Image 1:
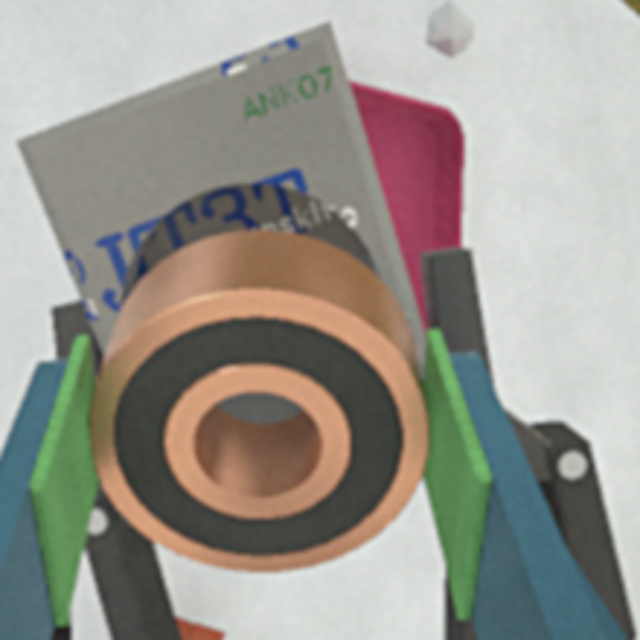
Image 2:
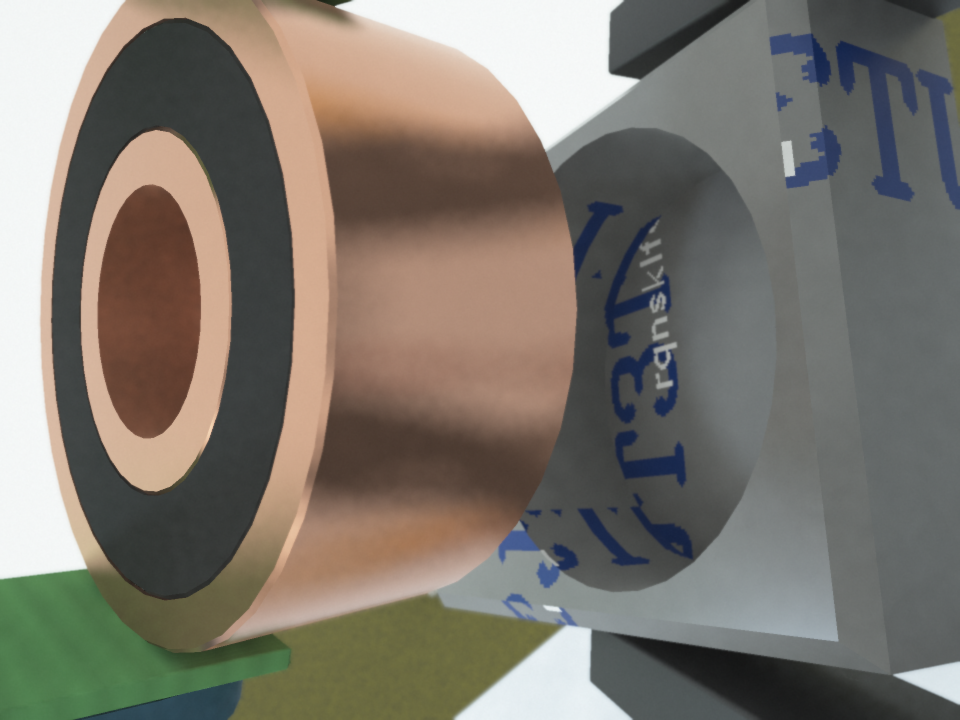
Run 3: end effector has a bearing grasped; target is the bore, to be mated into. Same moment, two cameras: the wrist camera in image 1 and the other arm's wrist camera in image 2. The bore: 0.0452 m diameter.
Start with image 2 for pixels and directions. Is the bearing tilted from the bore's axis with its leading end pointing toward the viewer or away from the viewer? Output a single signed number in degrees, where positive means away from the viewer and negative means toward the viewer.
15
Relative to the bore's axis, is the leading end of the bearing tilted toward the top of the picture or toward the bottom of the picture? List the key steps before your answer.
Leading end at [365, 320]
10 mm back along its center line: [255, 316]
If it were straight, that would be at [242, 309]
The difference has a component of 5.7 px toward the bottom of the picture
At about 13.35 px/mm, that's 5.7 / 13.35 = 0.4 mm
Its rear end leans asin(0.4 / 10) = 2° that way, so its leading end points toward the top of the picture
So: up
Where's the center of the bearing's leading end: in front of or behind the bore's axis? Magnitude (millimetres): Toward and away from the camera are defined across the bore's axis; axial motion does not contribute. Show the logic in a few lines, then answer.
Image 2: leading end at [365, 320], bore at [597, 358]
Image 1: leading end at [262, 375], bore at [252, 320]
Let g be the gap along the axis, d the offset away from image 2's camera, and s the offset downward in image 2
s ≈ -1.8 mm
In image 2 it looks 18.9 mm out along the axis: 0.8 g + 0.6 d + 0.01 s = 18.9
In image 1 it looks 7.7 mm out along the axis: 0.21 g - 0.95 d + 0.21 s = 7.7
Solving: g = 25.8 mm, d = -2.8 mm
So: 2.8 mm in front
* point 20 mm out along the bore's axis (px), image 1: [249, 348]
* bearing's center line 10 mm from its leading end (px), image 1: [259, 412]
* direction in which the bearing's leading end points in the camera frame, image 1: [0.04, -0.57, 0.82]
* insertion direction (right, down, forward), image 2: [0.87, 0.06, 0.48]
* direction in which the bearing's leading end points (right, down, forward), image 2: [0.72, 0.00, 0.69]
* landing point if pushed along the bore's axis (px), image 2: [616, 341]
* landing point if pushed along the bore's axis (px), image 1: [264, 335]
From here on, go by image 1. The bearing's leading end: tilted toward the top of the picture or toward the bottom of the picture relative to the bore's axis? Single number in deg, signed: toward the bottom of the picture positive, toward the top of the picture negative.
-15
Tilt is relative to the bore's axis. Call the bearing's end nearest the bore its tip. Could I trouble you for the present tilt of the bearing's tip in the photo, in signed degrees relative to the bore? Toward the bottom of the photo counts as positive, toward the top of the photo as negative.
-15°
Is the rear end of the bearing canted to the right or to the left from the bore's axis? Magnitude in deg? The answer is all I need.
1° left
